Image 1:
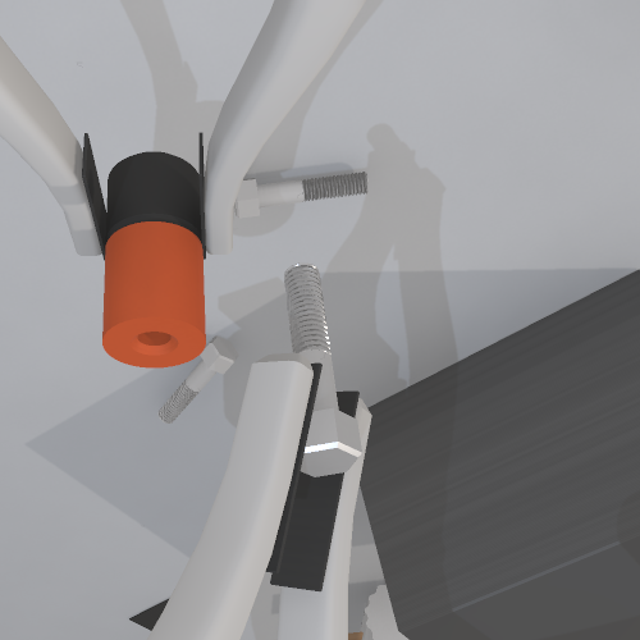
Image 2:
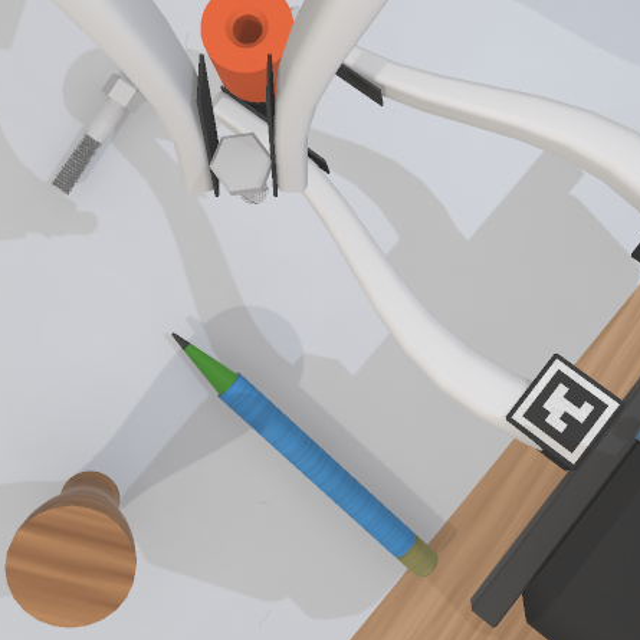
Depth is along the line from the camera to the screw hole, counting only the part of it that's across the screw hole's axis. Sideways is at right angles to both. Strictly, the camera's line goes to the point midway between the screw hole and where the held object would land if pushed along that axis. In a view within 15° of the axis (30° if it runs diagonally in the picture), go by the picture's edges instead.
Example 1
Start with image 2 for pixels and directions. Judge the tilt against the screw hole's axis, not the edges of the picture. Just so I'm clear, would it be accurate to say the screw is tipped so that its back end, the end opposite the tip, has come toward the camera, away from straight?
Yes

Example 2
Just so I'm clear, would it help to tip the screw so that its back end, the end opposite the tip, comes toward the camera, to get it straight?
No

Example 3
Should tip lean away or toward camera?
toward

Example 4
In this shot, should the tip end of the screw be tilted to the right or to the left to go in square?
It should be tilted to the right.

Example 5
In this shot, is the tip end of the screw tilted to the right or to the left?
It's tilted to the left.

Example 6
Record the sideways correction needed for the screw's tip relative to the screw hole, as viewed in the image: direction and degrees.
Right, 2°

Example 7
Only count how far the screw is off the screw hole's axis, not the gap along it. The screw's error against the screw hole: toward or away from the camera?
Toward

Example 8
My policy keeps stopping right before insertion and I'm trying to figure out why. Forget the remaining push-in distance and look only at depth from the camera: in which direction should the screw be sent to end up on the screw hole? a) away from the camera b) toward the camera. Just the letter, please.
a

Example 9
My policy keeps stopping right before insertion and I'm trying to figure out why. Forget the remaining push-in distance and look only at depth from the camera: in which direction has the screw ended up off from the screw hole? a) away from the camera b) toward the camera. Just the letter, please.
b
